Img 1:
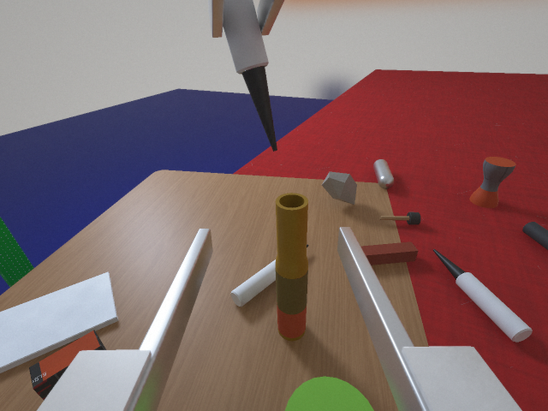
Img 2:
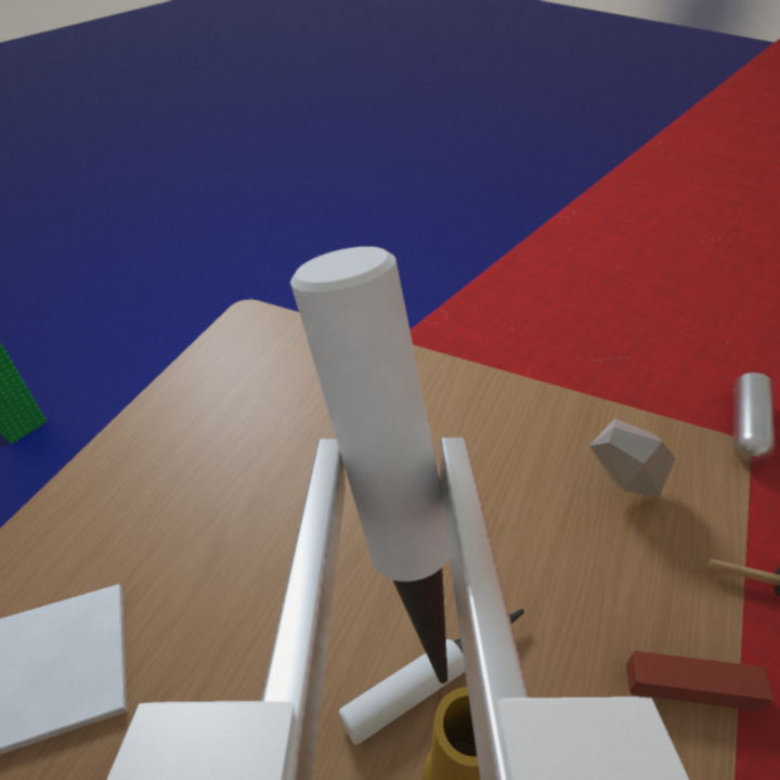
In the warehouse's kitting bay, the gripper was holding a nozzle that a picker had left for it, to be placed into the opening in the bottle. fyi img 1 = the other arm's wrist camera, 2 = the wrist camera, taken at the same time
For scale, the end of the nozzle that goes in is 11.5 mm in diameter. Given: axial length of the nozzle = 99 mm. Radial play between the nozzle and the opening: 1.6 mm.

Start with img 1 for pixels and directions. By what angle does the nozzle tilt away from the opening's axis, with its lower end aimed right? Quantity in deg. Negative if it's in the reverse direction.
14

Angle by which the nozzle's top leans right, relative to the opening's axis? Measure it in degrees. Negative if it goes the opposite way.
-14

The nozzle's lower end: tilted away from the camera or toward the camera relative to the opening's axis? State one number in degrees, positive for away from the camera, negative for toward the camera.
-11

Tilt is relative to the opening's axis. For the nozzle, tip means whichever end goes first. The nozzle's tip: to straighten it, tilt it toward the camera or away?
Away, by 11°.

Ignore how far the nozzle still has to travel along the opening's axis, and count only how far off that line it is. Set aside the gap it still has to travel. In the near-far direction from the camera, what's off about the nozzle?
It's too near the camera.

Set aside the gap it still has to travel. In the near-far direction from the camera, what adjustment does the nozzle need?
Move it farther from the camera.

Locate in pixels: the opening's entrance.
(291, 201)

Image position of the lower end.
(275, 150)

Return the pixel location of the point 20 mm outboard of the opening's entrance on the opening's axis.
(291, 170)

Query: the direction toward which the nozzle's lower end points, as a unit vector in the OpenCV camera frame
[0.27, 0.90, 0.34]

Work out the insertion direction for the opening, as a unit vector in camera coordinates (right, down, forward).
[0.03, 0.84, 0.54]

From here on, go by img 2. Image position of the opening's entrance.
(471, 725)

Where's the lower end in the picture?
(443, 678)

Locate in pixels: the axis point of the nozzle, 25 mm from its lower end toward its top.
(424, 603)

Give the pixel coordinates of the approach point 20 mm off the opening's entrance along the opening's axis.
(478, 697)

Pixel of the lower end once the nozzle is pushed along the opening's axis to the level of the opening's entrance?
(436, 726)

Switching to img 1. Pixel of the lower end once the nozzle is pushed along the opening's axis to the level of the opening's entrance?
(276, 203)

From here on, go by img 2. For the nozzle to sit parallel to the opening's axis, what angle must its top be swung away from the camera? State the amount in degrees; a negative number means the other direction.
-11

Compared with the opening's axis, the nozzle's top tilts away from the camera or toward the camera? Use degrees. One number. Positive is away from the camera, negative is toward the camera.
11

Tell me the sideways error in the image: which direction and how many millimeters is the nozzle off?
Left, 9 mm

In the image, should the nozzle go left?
No
